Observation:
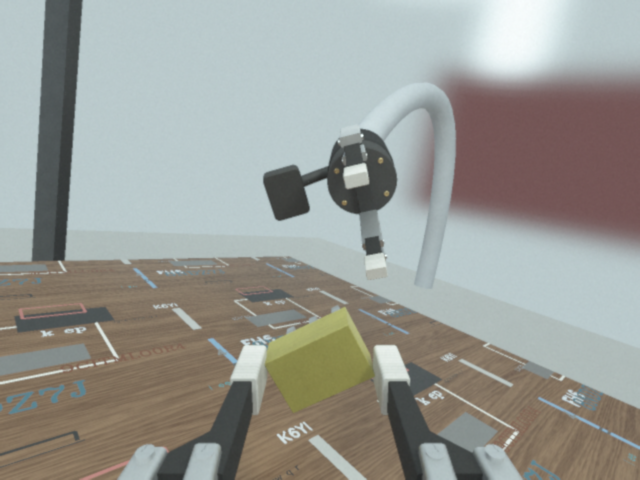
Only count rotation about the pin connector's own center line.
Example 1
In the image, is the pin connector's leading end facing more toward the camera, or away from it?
Away
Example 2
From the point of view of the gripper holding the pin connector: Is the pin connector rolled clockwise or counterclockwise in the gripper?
Counterclockwise
